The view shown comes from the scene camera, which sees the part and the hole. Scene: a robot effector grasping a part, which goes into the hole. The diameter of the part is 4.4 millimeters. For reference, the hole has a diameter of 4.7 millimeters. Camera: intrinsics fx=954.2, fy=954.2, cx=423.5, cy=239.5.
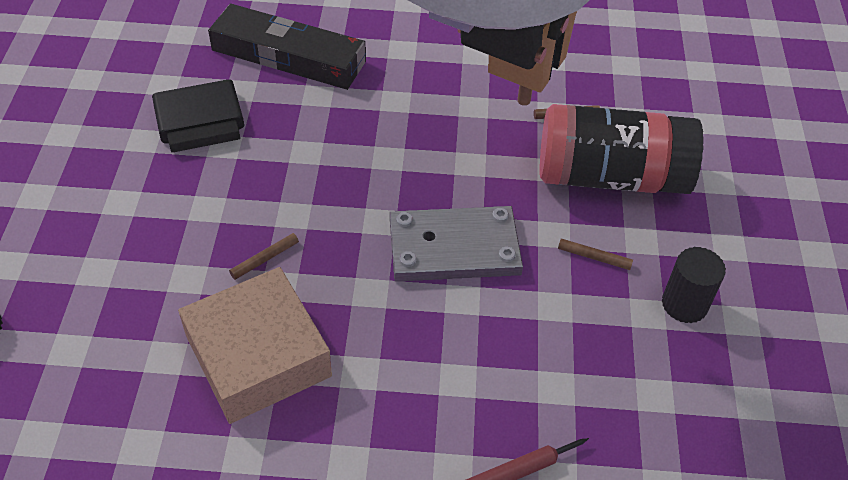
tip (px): [524, 100]
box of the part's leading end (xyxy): [517, 94, 530, 105]
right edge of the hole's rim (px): [435, 236]
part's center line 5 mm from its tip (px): [525, 90]
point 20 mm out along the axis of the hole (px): [431, 202]
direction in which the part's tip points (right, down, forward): [0.00, 0.48, 0.88]
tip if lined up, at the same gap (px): [436, 91]
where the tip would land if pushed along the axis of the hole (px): [502, 243]
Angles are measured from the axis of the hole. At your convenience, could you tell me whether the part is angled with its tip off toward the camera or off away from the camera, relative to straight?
Away
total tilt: 10 deg
